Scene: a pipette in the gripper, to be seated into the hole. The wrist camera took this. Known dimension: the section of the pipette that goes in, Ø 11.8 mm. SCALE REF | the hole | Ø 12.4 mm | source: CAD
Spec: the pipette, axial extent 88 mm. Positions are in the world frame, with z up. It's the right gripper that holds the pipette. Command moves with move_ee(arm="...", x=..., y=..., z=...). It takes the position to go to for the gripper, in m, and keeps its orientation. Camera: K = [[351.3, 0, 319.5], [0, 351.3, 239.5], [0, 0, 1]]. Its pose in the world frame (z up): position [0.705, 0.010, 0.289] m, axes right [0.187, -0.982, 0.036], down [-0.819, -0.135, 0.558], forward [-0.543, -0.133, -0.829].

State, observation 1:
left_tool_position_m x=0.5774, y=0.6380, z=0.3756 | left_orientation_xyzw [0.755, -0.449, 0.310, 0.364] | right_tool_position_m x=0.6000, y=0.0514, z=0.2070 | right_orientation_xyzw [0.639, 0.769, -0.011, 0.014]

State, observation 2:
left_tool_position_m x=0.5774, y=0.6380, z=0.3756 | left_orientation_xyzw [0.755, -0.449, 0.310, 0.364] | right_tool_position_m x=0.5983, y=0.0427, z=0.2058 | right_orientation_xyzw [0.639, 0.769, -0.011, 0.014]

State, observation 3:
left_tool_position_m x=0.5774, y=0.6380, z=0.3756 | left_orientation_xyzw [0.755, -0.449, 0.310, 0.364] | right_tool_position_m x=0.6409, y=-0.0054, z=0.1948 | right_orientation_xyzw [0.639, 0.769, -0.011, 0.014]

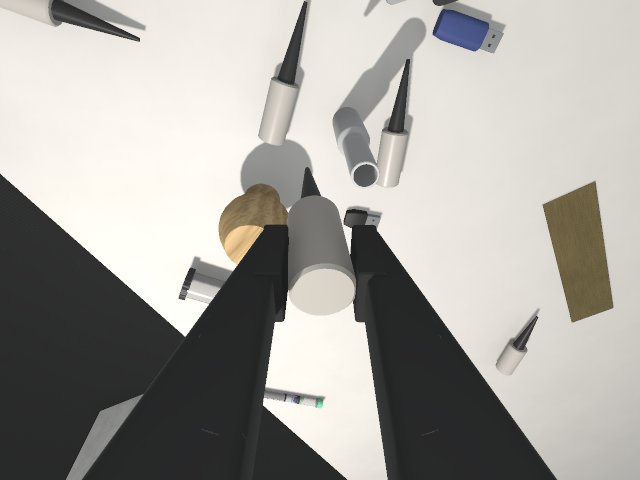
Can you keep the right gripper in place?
move_ee(arm="right", x=0.6409, y=-0.0054, z=0.1948)
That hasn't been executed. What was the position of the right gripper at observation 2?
x=0.5983, y=0.0427, z=0.2058
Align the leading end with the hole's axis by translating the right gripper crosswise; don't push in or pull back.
move_ee(arm="right", x=0.6406, y=-0.0353, z=0.1948)
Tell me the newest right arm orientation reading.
[0.639, 0.769, -0.011, 0.014]
